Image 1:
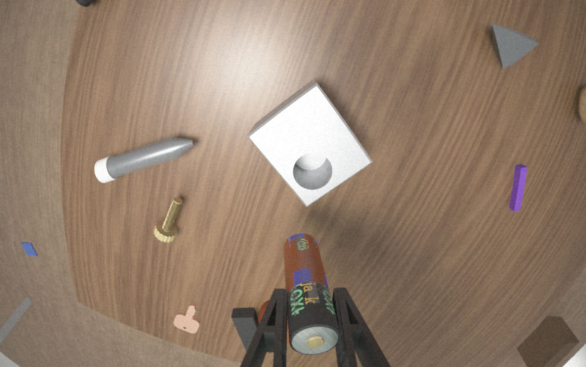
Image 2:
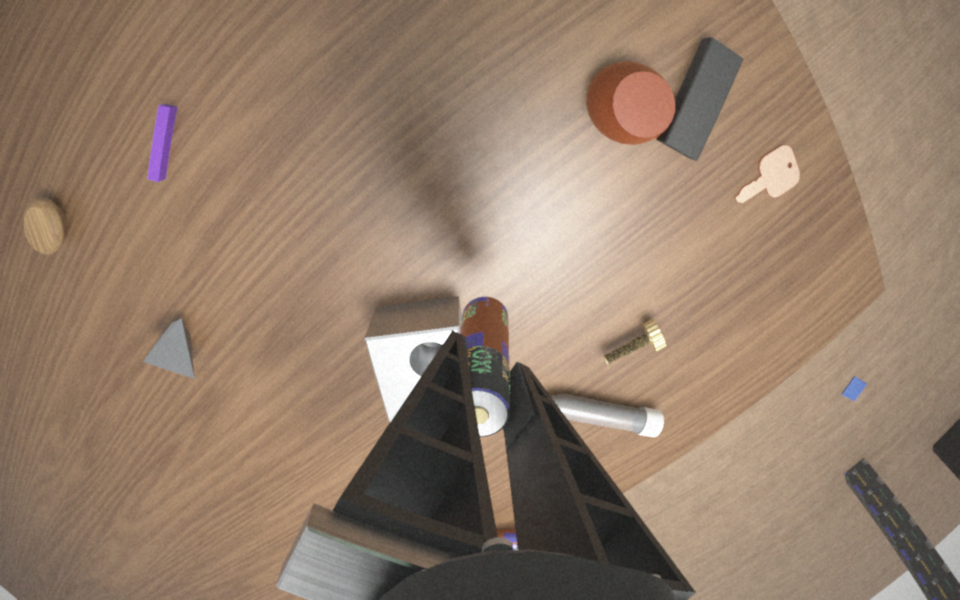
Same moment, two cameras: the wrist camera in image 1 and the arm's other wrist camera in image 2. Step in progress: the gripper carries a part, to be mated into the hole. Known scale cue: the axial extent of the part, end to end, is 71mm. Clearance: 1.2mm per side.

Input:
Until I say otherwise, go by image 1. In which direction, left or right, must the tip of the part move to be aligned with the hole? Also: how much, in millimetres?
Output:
right, 11 mm
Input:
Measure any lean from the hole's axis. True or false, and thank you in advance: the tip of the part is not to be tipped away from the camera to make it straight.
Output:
True
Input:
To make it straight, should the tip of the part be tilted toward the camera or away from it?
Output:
The tip should be tilted 2° toward the camera.
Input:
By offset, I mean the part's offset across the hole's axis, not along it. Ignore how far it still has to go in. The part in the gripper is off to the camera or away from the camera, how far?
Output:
Away from the camera, 42 mm.
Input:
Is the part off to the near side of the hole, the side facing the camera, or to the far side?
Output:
far
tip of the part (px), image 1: (300, 247)
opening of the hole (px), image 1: (312, 171)
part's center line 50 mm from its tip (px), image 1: (309, 307)
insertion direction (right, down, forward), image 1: [0.01, -0.40, 0.92]
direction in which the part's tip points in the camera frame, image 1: [-0.06, -0.36, 0.93]
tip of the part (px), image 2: (485, 317)
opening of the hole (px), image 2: (431, 360)
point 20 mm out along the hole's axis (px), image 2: (428, 382)
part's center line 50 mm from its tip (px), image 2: (480, 379)
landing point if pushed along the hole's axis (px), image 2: (483, 301)
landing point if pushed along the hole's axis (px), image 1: (300, 233)
